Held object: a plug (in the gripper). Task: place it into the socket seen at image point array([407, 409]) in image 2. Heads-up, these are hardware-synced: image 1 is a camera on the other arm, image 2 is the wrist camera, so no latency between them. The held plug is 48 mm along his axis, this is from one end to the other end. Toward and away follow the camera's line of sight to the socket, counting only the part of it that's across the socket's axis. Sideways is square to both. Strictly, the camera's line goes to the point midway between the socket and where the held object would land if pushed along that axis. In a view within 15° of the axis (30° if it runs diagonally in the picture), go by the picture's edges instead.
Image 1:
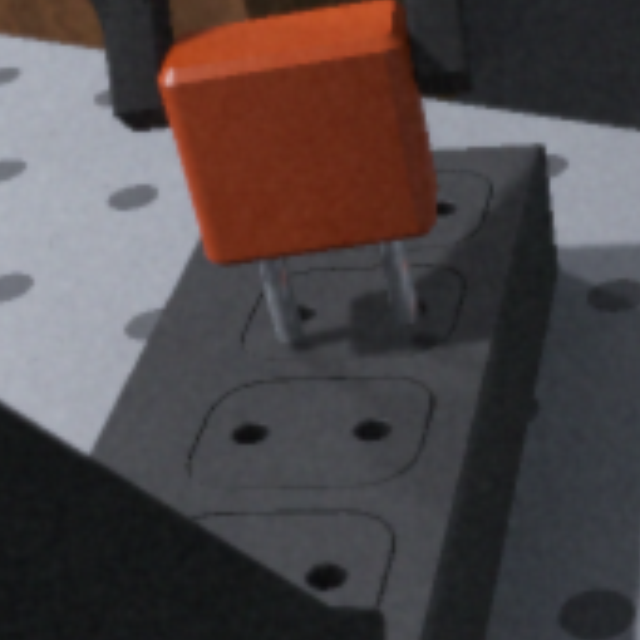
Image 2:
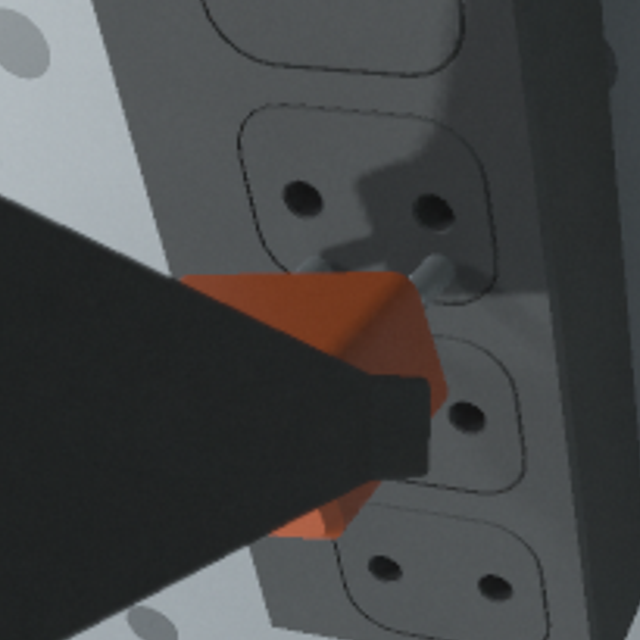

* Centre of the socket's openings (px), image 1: [311, 430]
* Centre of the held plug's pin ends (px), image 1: [349, 329]
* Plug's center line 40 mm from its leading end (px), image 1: [293, 86]
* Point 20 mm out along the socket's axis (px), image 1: [284, 315]
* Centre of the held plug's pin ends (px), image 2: [379, 267]
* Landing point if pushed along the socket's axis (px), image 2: [384, 261]
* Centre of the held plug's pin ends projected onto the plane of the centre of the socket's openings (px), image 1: [350, 338]
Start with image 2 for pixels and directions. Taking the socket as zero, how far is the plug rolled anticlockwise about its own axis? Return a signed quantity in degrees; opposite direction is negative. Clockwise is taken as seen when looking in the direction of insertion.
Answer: 9.0
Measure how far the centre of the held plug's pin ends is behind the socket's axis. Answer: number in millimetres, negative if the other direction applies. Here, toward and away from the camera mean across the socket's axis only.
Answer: -21
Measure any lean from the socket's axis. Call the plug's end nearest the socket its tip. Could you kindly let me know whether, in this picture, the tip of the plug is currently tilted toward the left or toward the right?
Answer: The tip is tilted toward the right.
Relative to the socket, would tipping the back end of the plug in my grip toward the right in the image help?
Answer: Yes
